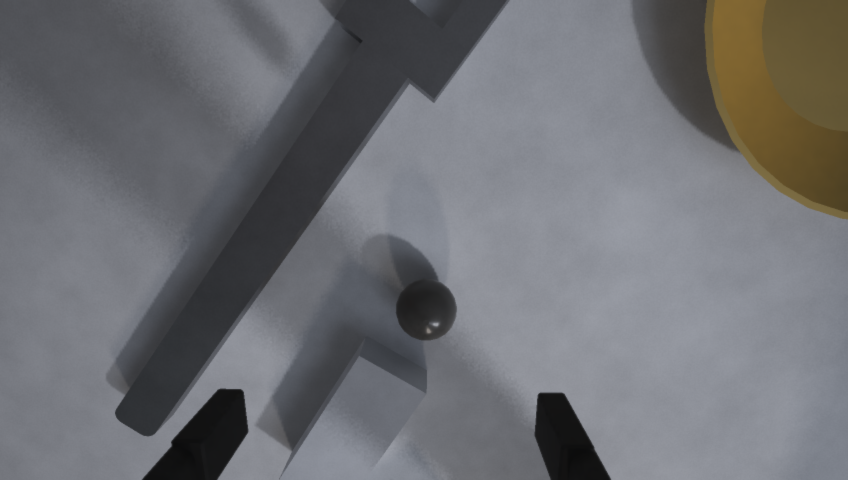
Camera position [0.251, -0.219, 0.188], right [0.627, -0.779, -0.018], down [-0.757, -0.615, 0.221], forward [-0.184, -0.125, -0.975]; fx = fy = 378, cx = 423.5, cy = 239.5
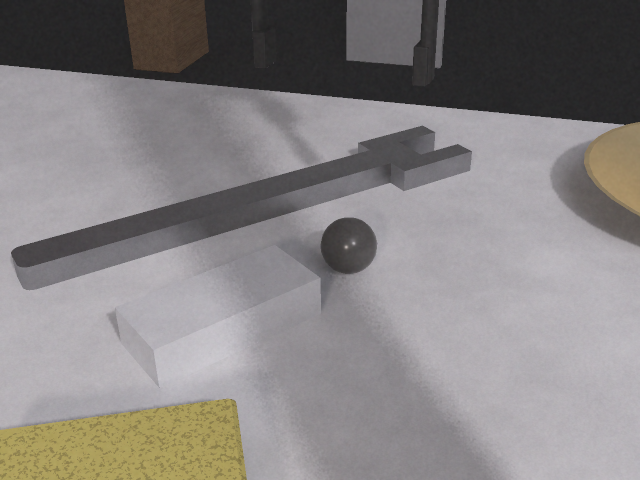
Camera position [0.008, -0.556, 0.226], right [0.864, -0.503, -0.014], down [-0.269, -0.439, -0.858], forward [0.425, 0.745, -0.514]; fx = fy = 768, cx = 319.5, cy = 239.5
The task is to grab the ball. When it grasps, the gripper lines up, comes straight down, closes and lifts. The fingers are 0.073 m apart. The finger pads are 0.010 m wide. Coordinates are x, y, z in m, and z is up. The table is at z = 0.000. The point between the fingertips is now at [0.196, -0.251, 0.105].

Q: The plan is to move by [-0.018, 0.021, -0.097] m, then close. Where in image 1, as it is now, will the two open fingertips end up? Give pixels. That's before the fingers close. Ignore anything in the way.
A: [283, 284] and [428, 285]

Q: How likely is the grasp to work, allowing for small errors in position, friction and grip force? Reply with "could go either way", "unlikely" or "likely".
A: unlikely

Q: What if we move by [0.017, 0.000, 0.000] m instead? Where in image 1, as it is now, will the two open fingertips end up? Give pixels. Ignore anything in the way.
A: [283, 365] and [582, 368]

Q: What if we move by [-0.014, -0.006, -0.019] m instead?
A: [267, 412] and [502, 415]
